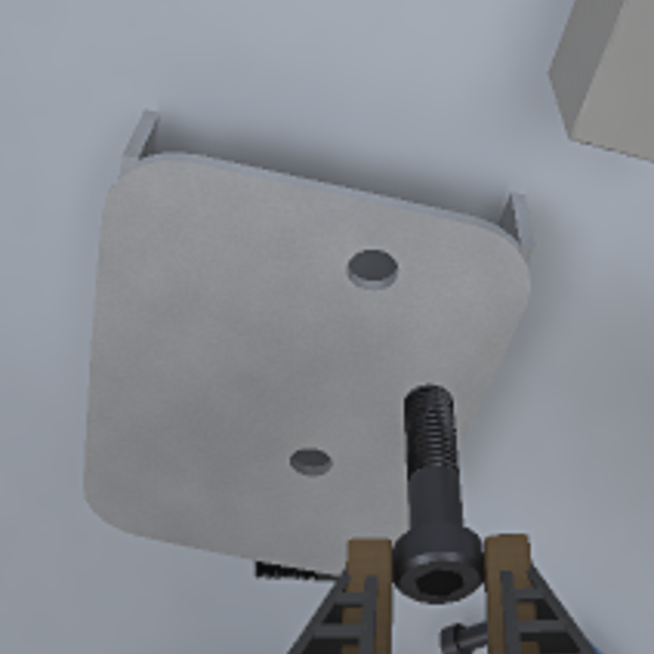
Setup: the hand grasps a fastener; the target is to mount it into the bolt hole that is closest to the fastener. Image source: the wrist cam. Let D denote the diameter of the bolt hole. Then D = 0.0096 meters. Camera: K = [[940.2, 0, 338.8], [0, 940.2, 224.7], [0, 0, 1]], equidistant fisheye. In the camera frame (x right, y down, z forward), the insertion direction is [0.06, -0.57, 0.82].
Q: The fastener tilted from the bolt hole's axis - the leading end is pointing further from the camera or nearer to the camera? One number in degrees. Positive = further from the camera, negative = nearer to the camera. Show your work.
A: If it were straight, the fastener would be seen about 45° from end-on
It's seen about 45° from end-on
Its back end leans 45 - 45 = 0°
Final answer: 0
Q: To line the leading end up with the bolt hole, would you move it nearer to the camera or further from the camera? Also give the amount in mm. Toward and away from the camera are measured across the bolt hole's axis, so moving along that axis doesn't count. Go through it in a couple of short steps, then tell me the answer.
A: Leading end at (428, 400), bolt hole at (372, 270)
Gap along the axis ≈ 31.1 mm
Pushed straight in, it lands at (425, 280)
Its miss has a component of 9.8 px further from the camera
Scale that way ≈ 4.29 px/mm
Offset = 9.8 / 4.29 = 2.3 mm
Final answer: nearer, 2.3 mm
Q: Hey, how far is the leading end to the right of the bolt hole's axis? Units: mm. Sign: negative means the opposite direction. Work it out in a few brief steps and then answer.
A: Leading end at (428, 400), bolt hole at (372, 270)
Gap along the axis ≈ 31.1 mm
Pushed straight in, it lands at (425, 280)
Its miss has a component of 52.7 px to the right
Scale that way ≈ 5.43 px/mm
Offset = 52.7 / 5.43 = 9.7 mm
Final answer: 9.7
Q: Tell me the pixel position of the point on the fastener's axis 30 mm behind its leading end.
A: (438, 553)
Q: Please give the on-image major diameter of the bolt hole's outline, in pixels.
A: 52 px
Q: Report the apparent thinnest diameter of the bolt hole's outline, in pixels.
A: 41 px
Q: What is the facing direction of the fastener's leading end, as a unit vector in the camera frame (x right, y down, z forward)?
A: [0.02, -0.56, 0.82]
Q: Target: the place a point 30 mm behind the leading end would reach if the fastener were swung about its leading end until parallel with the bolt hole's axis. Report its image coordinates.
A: (430, 554)
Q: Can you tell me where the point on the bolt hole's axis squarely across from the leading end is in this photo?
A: (367, 390)
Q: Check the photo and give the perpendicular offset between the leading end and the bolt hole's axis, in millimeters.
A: 10.0 mm
